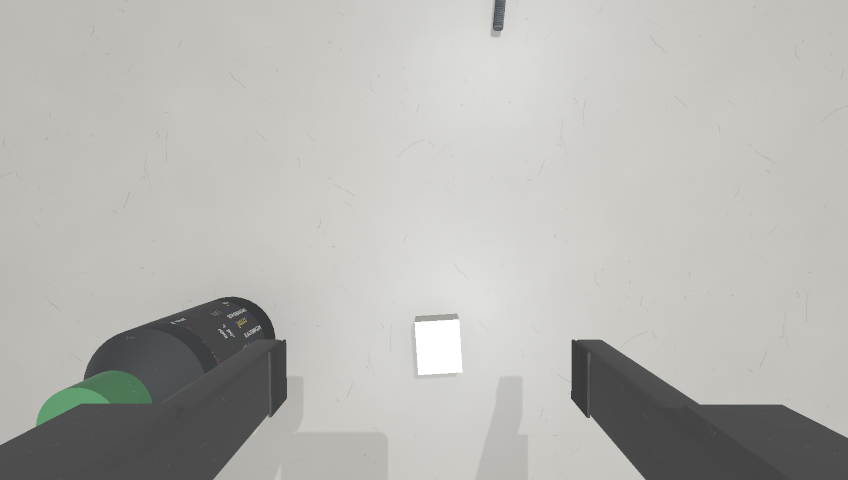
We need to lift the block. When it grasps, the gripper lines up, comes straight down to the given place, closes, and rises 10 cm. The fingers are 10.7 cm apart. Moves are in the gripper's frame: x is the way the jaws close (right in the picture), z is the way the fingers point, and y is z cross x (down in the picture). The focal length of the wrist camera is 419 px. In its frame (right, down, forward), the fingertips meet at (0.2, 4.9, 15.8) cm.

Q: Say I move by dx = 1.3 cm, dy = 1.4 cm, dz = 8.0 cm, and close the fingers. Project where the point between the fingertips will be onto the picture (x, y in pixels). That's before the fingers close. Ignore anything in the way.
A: (451, 345)

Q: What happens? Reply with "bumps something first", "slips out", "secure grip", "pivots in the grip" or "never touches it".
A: secure grip

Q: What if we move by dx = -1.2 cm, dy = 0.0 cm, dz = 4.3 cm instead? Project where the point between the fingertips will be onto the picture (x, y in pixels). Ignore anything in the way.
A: (403, 338)

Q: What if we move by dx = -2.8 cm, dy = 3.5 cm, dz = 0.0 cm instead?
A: (355, 460)

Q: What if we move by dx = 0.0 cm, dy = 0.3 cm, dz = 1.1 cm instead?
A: (428, 367)
